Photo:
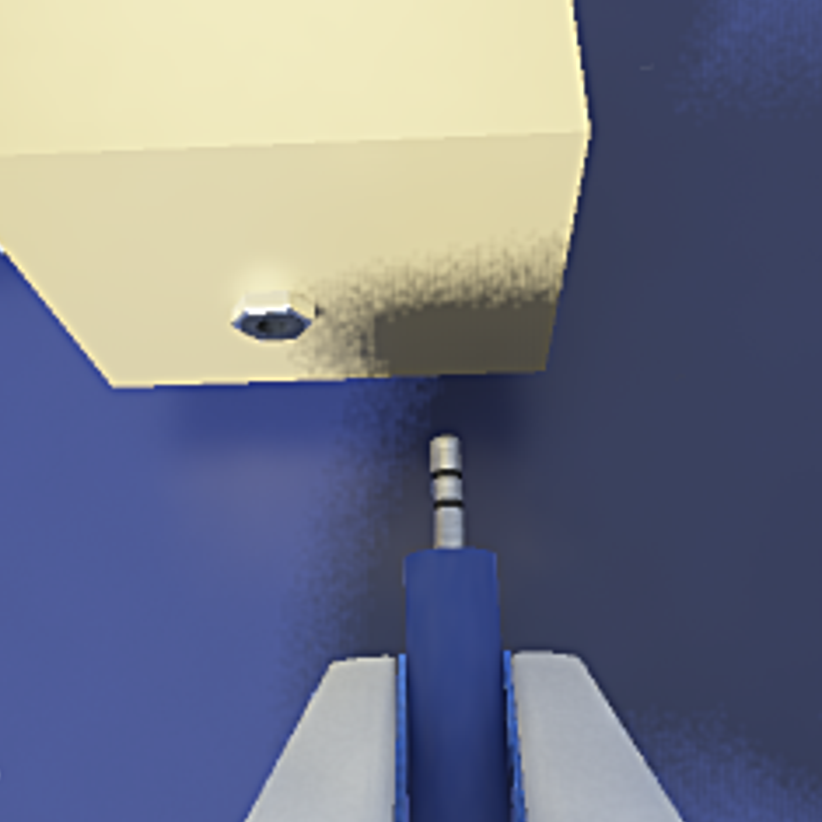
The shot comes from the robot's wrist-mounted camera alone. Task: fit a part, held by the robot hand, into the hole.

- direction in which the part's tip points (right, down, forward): [-0.02, -0.86, 0.51]
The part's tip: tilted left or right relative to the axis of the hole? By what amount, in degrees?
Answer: 0°
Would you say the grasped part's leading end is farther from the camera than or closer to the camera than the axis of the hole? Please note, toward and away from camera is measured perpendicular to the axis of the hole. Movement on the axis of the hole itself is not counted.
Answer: farther
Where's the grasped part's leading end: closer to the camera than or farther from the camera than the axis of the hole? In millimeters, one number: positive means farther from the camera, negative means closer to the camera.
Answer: +8.7
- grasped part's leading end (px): (445, 438)
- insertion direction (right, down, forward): [-0.02, -0.86, 0.51]
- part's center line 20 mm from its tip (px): (452, 614)
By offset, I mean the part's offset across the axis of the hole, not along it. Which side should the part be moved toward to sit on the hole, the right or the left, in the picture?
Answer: left
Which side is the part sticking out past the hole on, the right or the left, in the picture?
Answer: right
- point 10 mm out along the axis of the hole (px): (268, 407)
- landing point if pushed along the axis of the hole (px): (442, 356)
